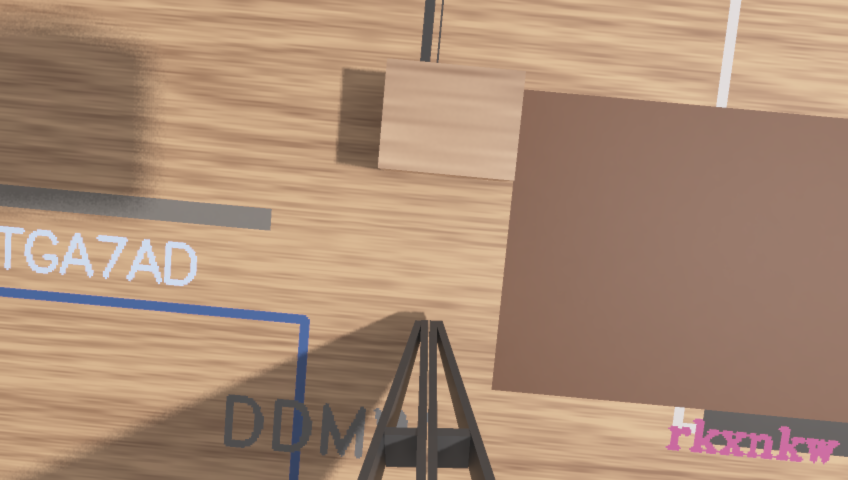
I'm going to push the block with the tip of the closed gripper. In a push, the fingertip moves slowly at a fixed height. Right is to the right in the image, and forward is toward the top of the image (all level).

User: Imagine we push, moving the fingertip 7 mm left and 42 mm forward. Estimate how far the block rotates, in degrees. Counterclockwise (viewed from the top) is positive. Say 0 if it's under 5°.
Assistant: -31

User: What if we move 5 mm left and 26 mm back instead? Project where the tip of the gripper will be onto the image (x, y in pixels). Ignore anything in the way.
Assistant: (404, 444)

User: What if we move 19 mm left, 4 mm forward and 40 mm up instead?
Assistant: (298, 369)

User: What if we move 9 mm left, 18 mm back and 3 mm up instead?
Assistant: (384, 414)
